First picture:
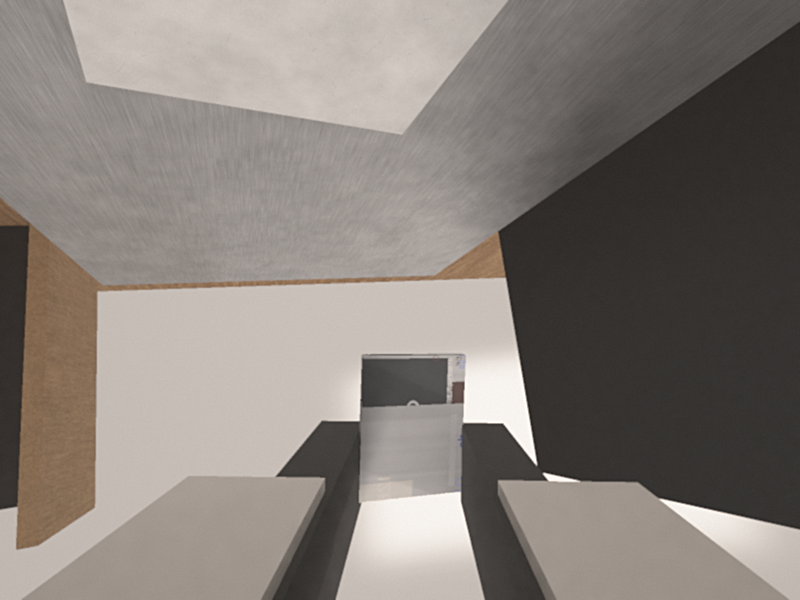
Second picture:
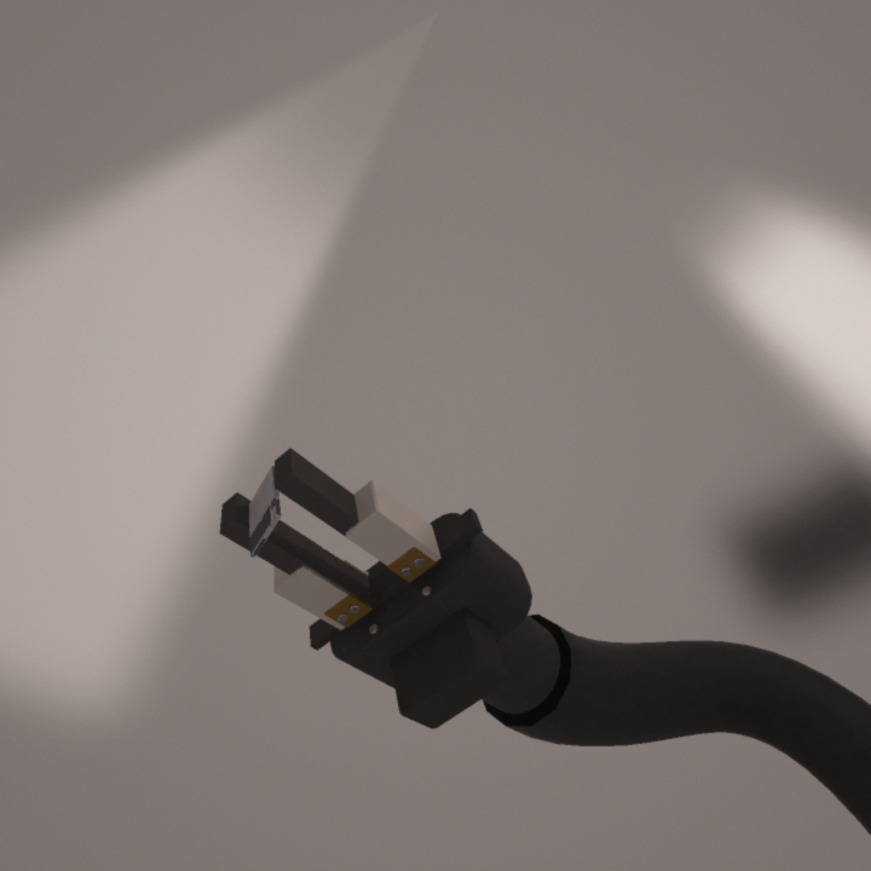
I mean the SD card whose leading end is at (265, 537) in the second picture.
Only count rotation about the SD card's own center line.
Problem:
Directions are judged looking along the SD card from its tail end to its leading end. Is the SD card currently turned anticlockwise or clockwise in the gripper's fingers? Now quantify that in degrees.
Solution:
18.2° clockwise

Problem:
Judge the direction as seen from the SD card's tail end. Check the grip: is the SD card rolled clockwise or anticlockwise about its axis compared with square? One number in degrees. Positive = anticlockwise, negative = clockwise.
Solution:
-18.2
